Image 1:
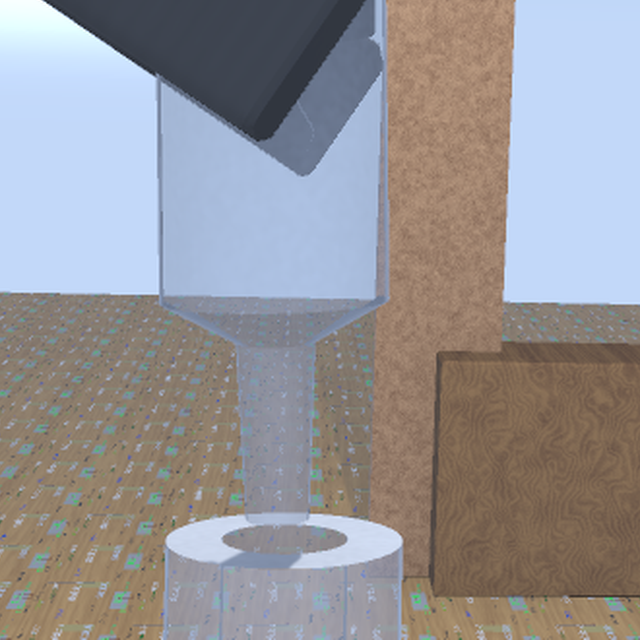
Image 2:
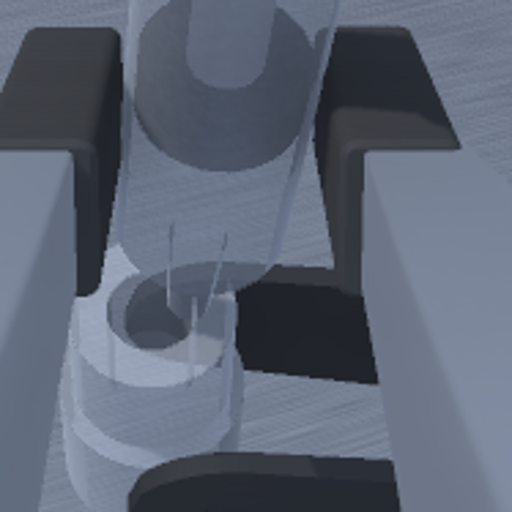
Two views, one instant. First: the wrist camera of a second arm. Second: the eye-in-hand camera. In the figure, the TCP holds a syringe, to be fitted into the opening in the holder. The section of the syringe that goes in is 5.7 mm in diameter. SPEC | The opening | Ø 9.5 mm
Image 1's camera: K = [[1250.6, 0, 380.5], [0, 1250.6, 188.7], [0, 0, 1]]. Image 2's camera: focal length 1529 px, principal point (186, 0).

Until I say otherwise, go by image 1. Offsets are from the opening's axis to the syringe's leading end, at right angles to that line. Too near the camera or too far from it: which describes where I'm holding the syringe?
Too near the camera.

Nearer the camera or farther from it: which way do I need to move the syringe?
Farther from it.

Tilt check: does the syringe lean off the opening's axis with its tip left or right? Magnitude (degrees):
Right, 2°

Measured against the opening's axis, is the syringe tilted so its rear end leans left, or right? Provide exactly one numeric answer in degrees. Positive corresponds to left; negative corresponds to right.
2

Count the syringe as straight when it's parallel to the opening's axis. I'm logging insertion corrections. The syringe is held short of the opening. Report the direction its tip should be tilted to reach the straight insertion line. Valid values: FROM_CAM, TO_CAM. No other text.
TO_CAM

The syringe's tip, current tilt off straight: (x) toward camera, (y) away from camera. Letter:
y
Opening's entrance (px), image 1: (284, 538)
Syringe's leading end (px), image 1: (277, 517)
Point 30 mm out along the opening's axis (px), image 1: (292, 141)
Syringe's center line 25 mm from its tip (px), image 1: (273, 172)
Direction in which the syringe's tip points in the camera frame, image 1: [0.01, 1.00, 0.01]
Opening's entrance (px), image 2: (151, 309)
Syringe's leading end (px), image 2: (188, 300)
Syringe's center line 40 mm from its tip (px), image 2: (224, 64)
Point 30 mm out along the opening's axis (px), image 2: (151, 139)
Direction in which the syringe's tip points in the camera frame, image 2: [-0.07, 0.64, 0.76]
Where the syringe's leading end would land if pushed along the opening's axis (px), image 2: (188, 311)
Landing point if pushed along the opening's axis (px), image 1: (276, 550)

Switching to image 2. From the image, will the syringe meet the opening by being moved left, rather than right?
Yes

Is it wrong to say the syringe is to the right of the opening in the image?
No
